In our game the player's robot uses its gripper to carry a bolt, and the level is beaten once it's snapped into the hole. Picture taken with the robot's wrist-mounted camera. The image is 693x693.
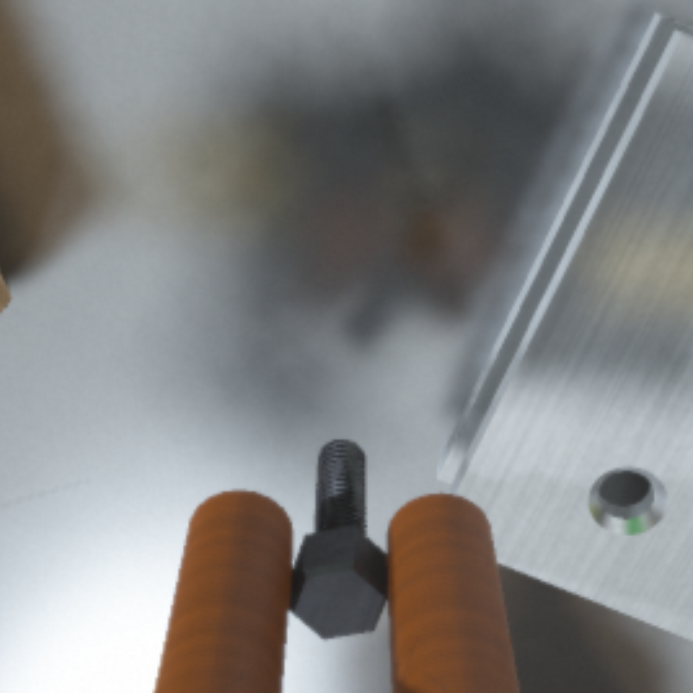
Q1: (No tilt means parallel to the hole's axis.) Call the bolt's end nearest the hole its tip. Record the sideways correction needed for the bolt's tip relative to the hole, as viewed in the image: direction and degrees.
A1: Right, 6°
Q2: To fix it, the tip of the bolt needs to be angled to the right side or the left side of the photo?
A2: It needs to be angled to the right side.
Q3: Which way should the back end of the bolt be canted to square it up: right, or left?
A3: It should be canted left.
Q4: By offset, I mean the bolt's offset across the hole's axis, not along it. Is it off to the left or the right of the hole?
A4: left
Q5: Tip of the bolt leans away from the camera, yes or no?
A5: No
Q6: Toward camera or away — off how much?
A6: 4.9 mm toward the camera.
